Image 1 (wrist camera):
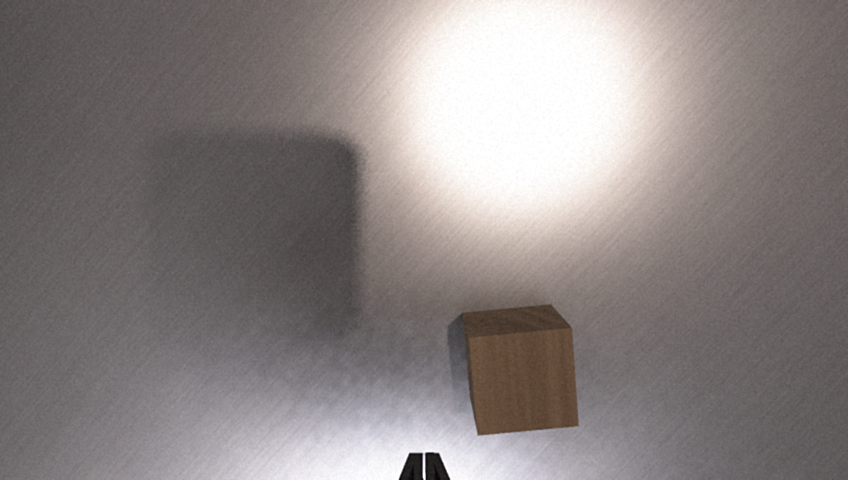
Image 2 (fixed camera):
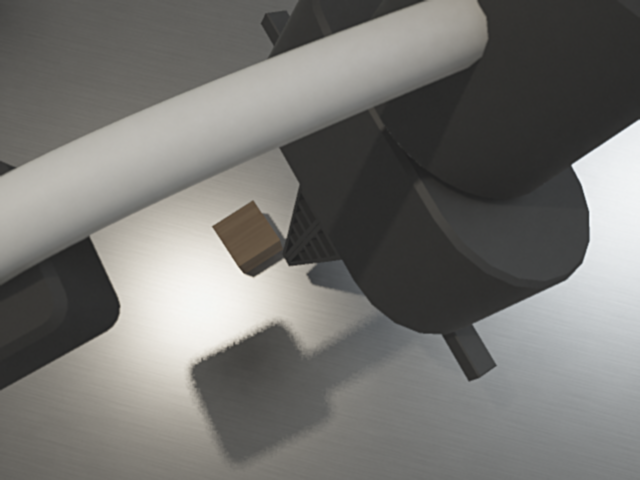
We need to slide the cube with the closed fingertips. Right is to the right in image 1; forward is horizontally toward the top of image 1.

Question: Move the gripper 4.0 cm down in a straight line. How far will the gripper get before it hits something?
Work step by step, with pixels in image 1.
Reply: Path of the gripper's tip: (424, 475) to (423, 397)
Height above the table: 3.0 cm to -1.0 cm
After 2.6 cm, a finger hits the table at (431, 439).
Answer: About 2.6 cm
